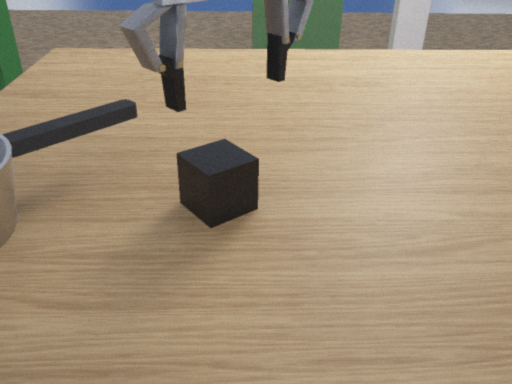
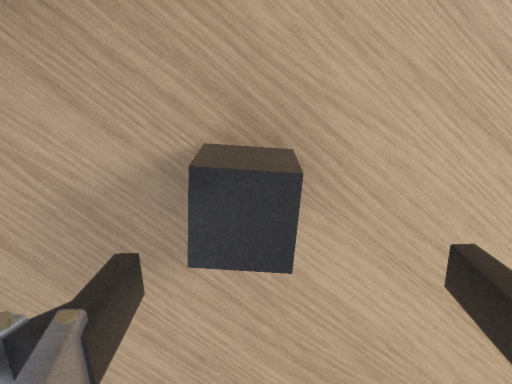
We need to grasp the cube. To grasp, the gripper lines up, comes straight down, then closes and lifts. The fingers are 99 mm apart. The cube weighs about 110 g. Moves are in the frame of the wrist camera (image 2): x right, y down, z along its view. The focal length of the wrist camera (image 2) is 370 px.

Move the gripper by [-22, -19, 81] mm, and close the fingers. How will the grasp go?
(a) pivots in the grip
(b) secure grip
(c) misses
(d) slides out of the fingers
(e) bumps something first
b

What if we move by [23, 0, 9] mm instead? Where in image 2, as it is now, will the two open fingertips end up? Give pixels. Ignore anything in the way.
[215, 268] and [499, 260]

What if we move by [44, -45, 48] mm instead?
[271, 152] and [490, 145]

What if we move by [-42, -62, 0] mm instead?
[14, 84] and [318, 74]
